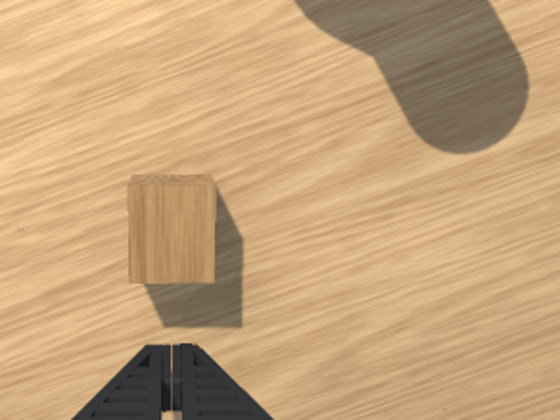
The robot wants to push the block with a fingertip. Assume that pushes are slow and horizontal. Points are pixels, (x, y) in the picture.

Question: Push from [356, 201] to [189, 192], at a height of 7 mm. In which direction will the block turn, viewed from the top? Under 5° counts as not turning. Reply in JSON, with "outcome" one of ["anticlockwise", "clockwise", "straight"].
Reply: {"outcome": "anticlockwise"}

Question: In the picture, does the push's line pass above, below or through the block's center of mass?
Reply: Above it

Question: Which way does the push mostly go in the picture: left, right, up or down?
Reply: left
